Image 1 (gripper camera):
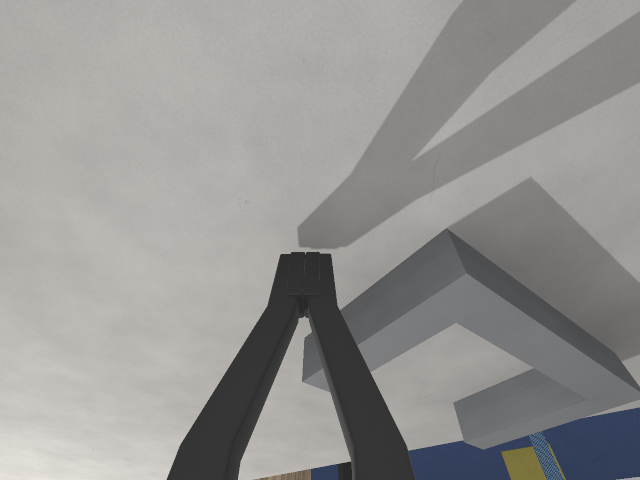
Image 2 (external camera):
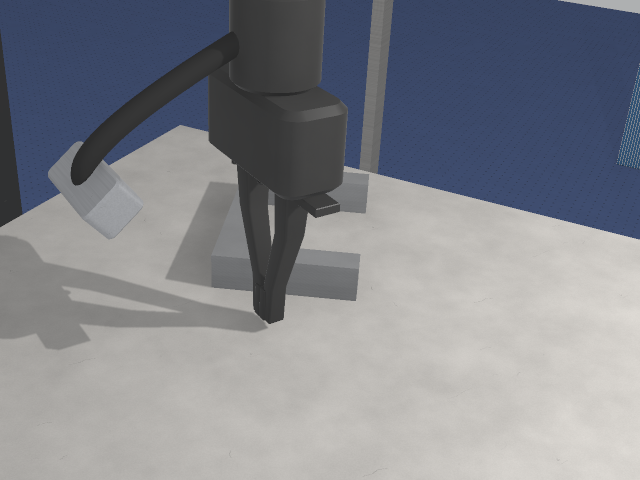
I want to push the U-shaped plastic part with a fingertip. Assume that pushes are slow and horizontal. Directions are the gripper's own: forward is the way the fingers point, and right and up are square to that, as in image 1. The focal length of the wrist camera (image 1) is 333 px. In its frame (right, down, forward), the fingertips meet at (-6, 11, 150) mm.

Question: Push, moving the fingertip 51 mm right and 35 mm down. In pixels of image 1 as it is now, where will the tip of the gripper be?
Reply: (408, 311)

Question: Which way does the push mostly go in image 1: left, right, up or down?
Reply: right

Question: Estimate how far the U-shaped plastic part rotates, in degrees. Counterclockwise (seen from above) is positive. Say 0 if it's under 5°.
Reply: 0

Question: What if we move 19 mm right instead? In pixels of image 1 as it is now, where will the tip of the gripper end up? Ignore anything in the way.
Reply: (348, 263)

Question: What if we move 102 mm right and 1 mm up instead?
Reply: (538, 259)

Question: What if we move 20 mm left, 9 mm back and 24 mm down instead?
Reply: (266, 313)

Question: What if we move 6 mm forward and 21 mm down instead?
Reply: (308, 285)
